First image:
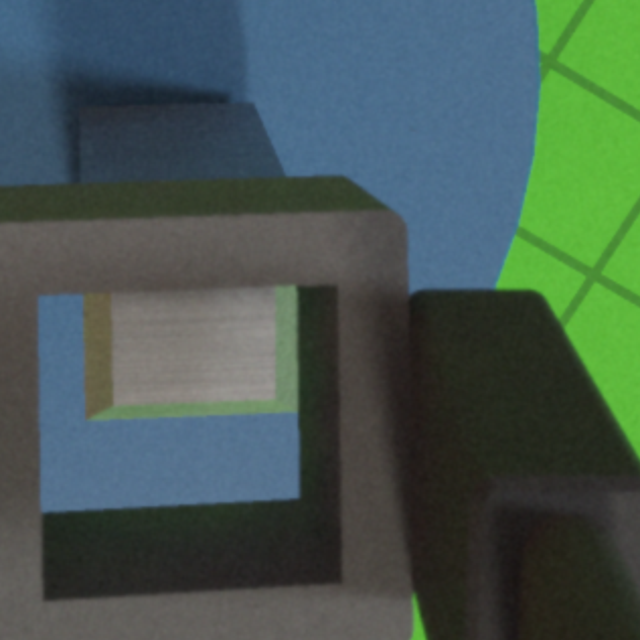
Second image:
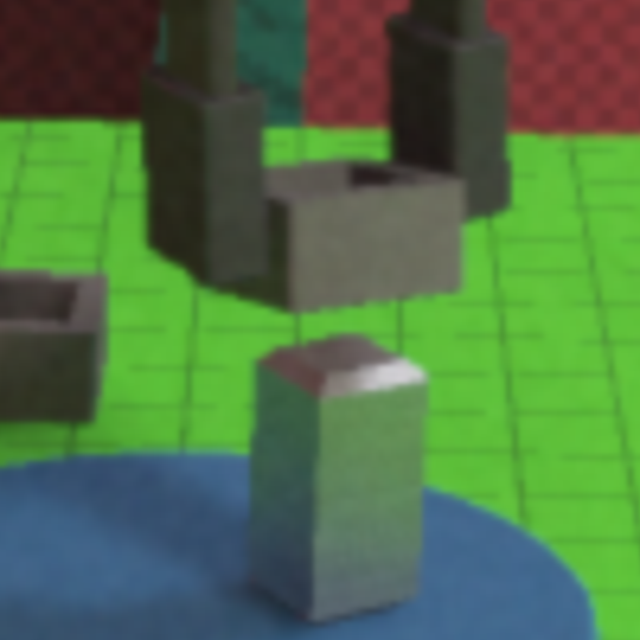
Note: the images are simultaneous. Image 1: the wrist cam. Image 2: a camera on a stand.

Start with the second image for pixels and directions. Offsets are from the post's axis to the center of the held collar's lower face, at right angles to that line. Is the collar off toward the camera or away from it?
toward
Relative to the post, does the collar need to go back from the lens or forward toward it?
Back from the lens, 0.9 mm.
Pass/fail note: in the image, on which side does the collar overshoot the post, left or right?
Left
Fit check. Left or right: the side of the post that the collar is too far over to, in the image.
Left
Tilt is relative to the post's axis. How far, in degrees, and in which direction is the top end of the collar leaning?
3° to the left
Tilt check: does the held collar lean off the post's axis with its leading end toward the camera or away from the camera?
toward
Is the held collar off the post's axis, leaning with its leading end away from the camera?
no
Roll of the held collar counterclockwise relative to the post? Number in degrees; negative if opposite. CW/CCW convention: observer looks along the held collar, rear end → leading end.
-1
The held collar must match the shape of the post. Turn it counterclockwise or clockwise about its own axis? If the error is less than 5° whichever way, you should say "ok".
ok
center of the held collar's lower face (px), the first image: (168,374)
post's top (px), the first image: (193,325)
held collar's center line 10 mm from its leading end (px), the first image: (185,422)
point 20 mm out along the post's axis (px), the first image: (221,465)
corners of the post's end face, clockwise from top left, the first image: (110,249), (275,244), (275,399), (113,405)
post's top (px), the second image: (341,353)
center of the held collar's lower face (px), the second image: (326,288)
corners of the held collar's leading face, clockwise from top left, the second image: (185,284), (359,261), (469,291), (291,316)
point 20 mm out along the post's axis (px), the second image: (348,196)
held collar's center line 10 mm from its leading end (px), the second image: (325,206)
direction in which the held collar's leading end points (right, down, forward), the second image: [0.00, 1.00, 0.05]
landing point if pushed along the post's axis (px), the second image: (323,355)
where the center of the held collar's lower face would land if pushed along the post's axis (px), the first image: (160,320)
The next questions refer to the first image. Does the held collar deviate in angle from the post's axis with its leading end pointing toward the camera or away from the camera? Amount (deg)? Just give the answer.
8° away
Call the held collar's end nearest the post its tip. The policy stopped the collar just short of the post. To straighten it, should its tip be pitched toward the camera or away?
Its tip should be pitched toward the camera.
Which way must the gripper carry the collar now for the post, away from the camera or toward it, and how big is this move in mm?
Away from the camera, 0.8 mm.
